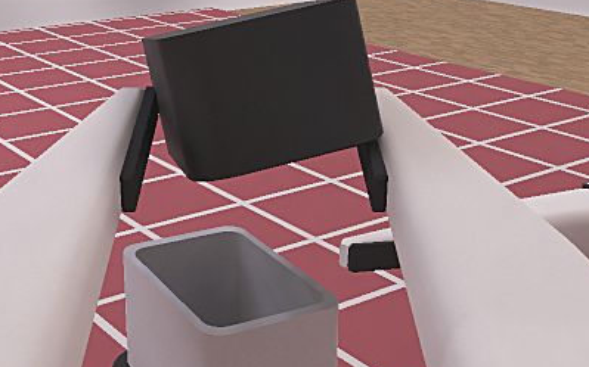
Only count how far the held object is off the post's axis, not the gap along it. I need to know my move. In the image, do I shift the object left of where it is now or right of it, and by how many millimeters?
Left of it, 6.7 mm
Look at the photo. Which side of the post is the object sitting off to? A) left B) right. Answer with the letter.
B
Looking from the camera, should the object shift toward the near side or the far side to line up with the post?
Near side
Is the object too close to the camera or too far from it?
Too far
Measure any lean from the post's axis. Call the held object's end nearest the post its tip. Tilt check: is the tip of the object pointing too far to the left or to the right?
right
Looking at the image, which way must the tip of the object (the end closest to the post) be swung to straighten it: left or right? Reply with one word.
left
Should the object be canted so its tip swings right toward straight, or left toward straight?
Left
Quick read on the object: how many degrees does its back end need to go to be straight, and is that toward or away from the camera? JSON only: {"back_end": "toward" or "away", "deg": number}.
{"back_end": "toward", "deg": 9}
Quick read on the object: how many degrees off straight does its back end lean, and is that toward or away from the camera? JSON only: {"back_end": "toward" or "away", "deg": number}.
{"back_end": "away", "deg": 9}
